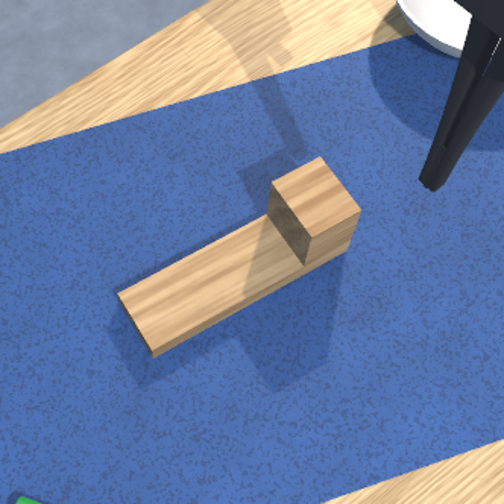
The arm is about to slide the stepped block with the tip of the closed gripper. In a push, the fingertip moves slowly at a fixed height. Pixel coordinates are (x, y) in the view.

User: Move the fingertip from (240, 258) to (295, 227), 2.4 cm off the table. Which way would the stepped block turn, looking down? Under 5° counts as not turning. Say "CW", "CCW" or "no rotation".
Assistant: no rotation
